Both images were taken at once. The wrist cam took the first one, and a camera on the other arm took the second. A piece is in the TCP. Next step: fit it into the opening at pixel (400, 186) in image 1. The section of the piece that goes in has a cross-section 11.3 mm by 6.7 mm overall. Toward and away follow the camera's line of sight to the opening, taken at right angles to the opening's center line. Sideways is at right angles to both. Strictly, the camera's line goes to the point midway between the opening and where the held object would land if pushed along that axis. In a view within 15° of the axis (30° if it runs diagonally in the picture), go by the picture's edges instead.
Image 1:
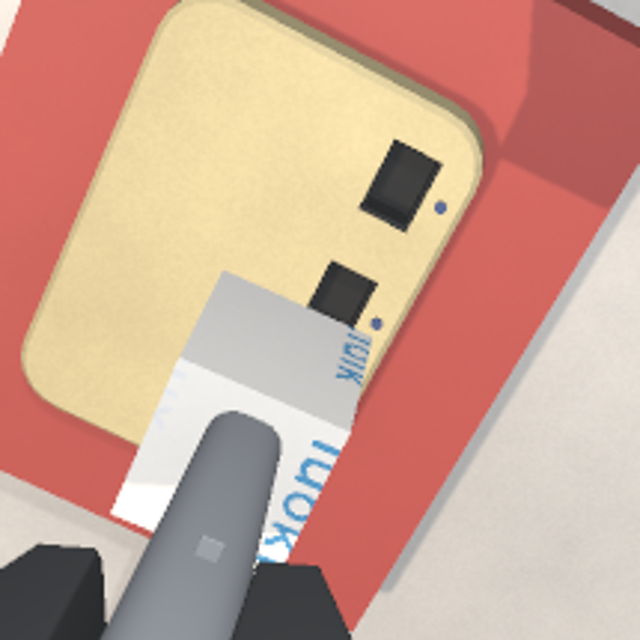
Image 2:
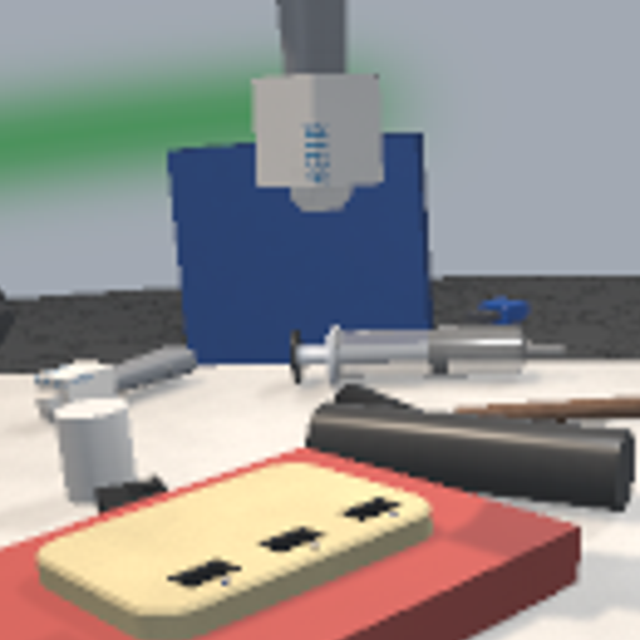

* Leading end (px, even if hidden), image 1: (272, 354)
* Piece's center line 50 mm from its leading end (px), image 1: (181, 599)
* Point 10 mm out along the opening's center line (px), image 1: (393, 209)
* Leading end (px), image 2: (321, 209)
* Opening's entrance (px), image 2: (370, 509)
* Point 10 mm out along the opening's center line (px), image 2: (368, 465)
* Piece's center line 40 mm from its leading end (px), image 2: (313, 19)
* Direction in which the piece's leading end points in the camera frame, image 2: [0.05, 0.92, 0.39]
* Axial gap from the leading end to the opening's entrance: 65 mm
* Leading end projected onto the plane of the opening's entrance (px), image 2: (342, 502)
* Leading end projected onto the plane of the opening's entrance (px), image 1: (350, 166)
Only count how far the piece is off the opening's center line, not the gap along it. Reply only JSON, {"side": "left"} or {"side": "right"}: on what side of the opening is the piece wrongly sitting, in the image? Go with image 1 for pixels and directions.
{"side": "left"}
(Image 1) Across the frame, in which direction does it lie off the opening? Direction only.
left
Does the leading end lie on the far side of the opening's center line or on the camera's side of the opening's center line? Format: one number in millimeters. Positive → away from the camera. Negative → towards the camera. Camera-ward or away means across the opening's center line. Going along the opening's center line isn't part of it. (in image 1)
0
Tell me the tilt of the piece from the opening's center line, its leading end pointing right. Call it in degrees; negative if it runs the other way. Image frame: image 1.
-1.0
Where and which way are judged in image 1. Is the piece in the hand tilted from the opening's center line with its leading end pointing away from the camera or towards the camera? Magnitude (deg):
Away, 2.4°
